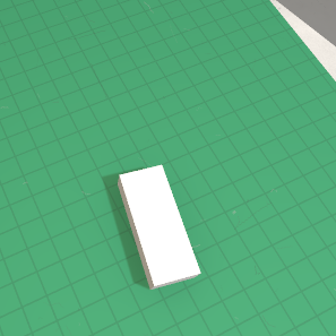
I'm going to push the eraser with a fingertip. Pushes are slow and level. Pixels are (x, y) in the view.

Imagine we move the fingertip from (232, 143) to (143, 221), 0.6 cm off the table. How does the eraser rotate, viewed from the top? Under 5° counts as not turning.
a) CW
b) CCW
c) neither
b
